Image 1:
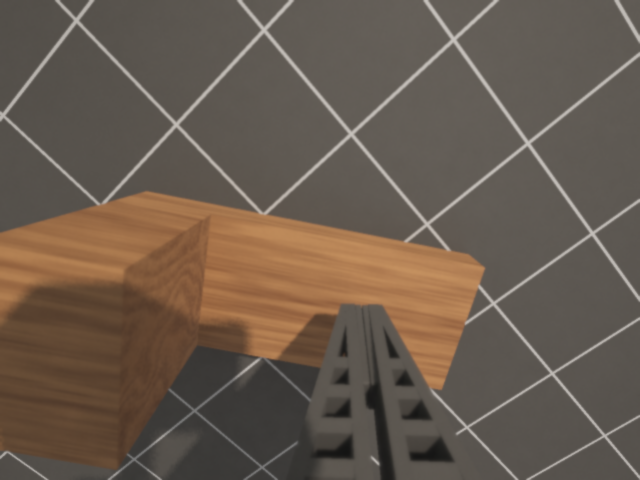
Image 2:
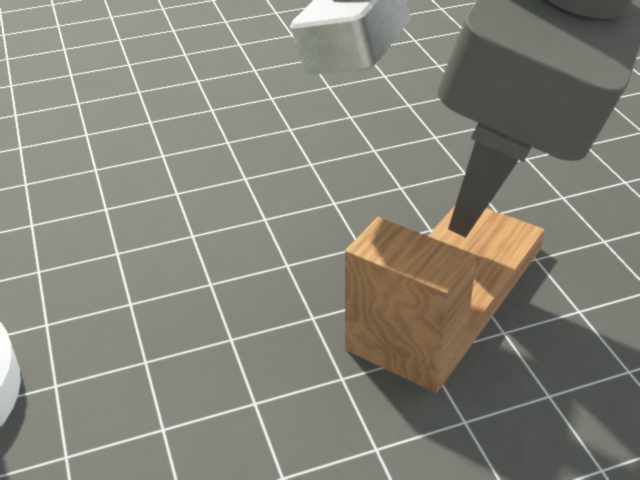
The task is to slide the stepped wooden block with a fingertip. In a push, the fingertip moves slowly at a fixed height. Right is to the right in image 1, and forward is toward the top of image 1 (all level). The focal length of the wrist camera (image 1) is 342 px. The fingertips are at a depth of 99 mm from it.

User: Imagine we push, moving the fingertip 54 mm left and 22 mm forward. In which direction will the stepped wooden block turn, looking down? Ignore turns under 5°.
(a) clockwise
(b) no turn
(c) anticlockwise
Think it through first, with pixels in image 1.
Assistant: The push goes from [360, 316] to [164, 242].
In image 1, it goes mostly left.
The center of mass is at [229, 299]. Projected to the push's height, it's at [222, 310].
The push's line passes above the center of mass.
Pushing left, above the center of mass, turns it counterclockwise.
Answer: c

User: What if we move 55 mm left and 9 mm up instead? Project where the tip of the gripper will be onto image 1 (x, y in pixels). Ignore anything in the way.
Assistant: [157, 331]

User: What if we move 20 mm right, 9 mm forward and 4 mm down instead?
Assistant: [430, 283]

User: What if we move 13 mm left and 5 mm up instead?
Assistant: [315, 324]

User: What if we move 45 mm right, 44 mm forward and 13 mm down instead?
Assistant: [518, 157]
